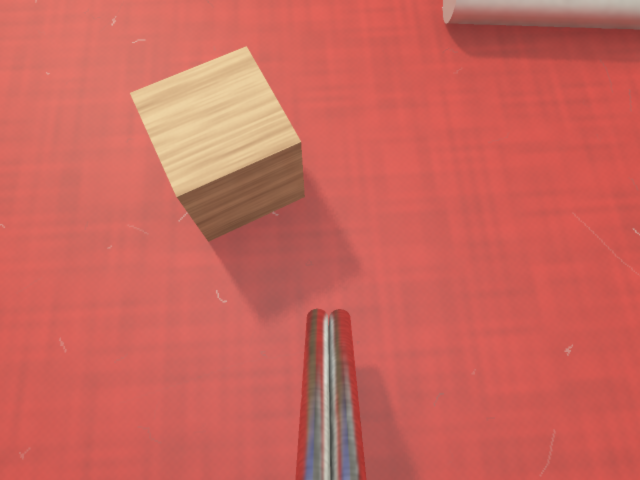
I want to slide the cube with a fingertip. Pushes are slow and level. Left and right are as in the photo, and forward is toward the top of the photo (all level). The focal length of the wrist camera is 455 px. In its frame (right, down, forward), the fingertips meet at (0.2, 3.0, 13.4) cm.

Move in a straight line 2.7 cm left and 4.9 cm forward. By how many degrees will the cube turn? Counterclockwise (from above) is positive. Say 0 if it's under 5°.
0

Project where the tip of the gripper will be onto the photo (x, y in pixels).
(246, 190)

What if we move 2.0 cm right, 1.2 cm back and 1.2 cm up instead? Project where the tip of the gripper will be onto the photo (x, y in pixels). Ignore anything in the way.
(403, 382)

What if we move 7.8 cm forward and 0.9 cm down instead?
(326, 130)

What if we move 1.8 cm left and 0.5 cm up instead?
(263, 341)
